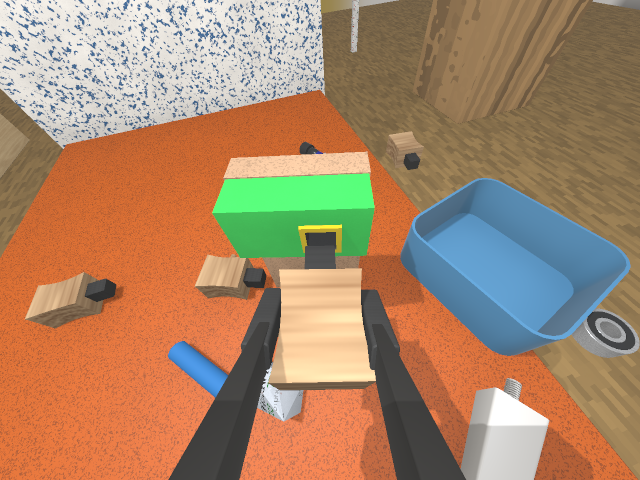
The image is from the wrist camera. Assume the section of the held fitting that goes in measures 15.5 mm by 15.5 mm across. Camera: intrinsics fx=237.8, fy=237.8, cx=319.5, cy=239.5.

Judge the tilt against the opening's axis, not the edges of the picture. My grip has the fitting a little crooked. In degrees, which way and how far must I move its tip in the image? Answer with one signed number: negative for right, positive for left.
-2°
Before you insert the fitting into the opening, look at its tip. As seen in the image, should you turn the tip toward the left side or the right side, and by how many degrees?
The right side, 2 degrees
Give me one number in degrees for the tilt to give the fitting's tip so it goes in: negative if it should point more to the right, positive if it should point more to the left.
-2°
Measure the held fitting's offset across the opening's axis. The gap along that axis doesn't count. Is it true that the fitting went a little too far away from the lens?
No
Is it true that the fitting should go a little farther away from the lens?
Yes
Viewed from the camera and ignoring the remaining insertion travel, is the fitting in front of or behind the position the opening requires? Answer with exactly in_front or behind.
in_front
